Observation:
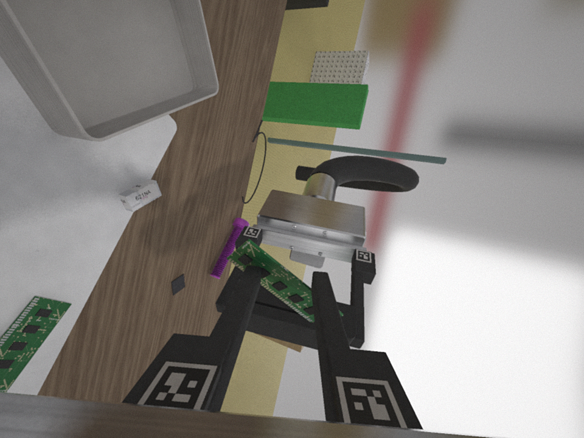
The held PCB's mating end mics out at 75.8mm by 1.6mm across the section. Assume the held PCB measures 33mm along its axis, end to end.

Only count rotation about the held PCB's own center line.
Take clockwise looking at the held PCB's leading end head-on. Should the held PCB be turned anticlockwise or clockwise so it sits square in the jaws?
Clockwise
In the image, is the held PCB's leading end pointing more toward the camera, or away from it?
Away
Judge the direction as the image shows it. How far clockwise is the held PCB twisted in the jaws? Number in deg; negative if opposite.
21
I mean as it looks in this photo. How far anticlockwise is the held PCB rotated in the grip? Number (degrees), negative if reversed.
-21
